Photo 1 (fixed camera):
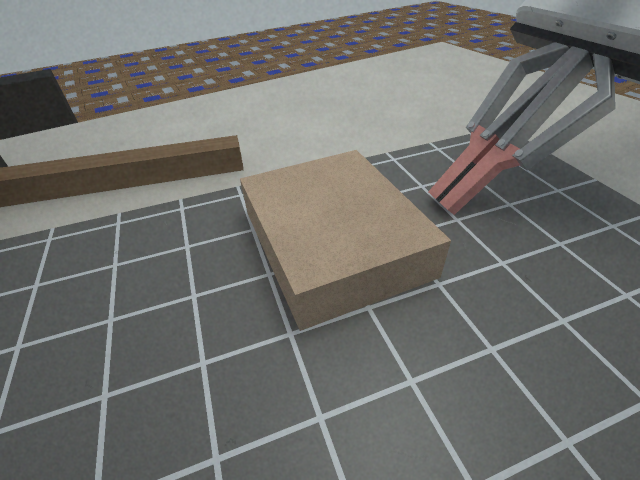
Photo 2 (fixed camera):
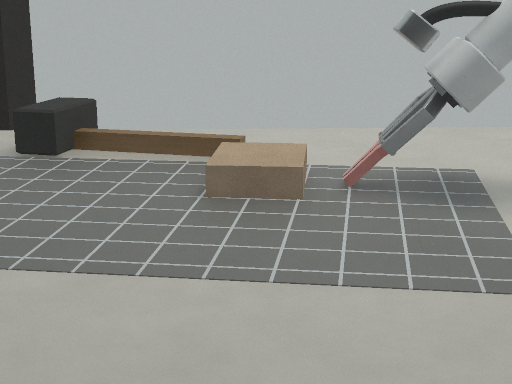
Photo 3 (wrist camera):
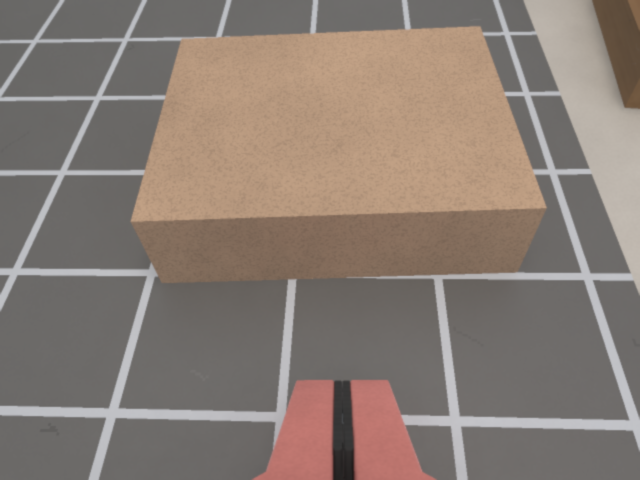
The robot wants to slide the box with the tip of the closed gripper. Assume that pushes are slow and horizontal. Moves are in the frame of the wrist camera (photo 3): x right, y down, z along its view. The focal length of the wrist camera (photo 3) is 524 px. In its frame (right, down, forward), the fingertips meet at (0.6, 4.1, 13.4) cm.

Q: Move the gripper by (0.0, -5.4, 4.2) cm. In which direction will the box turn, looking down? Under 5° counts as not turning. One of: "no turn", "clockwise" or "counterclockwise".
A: no turn

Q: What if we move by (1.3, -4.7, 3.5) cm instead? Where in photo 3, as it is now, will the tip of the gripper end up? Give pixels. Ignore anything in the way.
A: (377, 220)

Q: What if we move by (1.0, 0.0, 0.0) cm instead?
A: (381, 399)
